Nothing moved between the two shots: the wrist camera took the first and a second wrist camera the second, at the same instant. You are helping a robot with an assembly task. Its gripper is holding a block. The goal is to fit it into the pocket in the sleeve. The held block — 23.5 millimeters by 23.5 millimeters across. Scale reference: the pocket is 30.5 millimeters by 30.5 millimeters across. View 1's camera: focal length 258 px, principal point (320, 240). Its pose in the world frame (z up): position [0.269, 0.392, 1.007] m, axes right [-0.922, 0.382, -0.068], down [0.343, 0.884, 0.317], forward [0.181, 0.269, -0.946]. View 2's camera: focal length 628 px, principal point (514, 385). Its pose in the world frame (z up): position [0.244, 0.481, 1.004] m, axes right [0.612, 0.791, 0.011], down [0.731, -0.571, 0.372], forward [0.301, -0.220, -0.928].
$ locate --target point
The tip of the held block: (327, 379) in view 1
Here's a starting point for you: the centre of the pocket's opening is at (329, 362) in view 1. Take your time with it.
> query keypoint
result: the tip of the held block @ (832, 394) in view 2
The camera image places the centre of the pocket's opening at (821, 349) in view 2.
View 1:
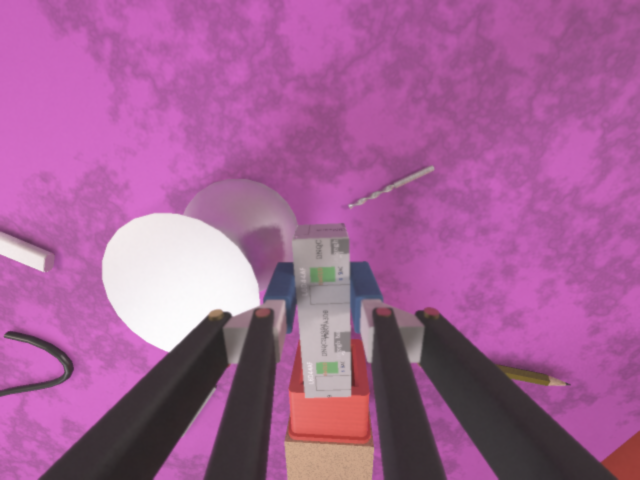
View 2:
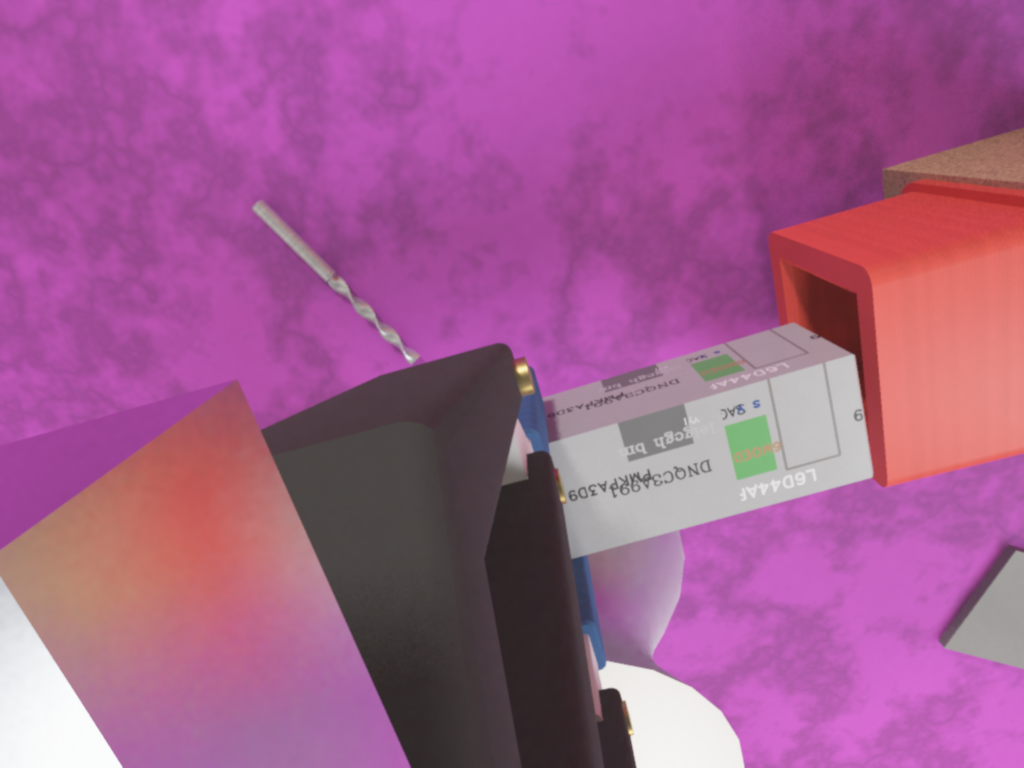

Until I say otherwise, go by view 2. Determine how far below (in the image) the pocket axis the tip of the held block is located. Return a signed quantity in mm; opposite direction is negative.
9.2
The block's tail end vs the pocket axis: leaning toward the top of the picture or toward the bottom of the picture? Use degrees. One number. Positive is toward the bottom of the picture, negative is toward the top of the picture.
1.4
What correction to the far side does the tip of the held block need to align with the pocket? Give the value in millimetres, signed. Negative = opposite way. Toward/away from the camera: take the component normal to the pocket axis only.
16.7
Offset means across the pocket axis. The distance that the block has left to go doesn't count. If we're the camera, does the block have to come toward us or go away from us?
away from us
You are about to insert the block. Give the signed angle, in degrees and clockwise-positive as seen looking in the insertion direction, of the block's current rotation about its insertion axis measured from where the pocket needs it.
-3.5°
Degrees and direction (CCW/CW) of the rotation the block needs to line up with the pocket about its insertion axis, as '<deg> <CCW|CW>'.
3.5 CW
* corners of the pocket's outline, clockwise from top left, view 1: (308, 344), (352, 346), (355, 383), (302, 381)
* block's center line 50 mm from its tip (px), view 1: (323, 300)
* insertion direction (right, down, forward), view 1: [0.02, 0.95, 0.32]
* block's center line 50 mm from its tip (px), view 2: (576, 467)
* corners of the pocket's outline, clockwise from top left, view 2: (783, 267), (851, 300), (865, 442), (799, 386)
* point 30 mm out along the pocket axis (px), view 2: (684, 386)
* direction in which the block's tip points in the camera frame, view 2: [0.95, -0.29, -0.10]
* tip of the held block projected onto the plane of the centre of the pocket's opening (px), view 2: (869, 384)
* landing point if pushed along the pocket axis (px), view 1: (327, 388)
